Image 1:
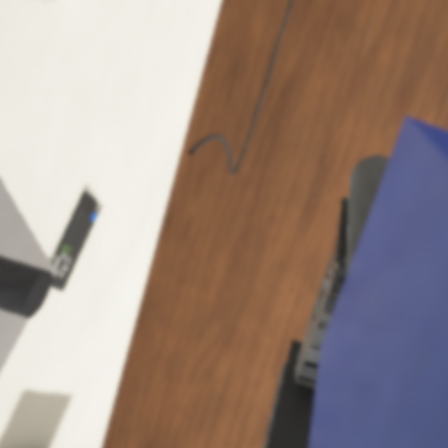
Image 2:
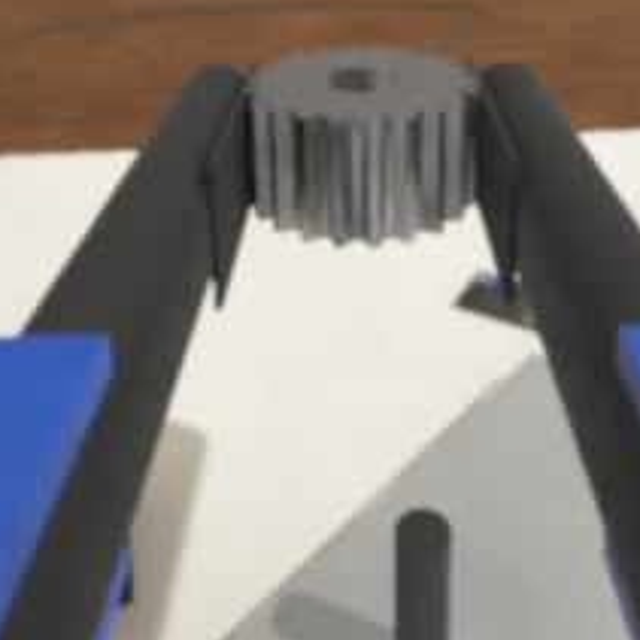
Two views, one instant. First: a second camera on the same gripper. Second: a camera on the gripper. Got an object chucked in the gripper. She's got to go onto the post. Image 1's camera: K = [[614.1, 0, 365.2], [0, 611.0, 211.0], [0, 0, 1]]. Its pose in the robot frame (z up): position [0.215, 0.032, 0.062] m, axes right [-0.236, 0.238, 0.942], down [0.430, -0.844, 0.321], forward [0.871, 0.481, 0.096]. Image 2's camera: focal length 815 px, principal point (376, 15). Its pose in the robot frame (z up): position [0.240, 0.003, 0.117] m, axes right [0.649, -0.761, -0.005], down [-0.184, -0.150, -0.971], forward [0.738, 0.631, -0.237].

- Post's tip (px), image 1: (39, 294)
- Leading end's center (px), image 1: (321, 296)
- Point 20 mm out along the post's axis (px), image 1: (176, 336)
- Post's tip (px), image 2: (422, 531)
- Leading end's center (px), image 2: (362, 189)
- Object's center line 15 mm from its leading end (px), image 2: (361, 79)
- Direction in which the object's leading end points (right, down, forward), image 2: [0.01, 0.97, 0.25]
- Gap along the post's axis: 39.0 mm
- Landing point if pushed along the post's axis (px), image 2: (365, 444)
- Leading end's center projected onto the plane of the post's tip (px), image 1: (93, 222)

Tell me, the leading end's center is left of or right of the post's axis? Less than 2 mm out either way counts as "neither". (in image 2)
Left

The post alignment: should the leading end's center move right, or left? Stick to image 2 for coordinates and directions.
Right

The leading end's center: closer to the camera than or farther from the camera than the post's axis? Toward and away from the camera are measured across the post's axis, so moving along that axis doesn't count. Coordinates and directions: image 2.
Farther

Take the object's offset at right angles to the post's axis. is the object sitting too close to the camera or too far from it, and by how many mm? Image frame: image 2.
too far from the camera, 14.2 mm

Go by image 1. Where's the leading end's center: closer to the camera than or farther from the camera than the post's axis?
Farther
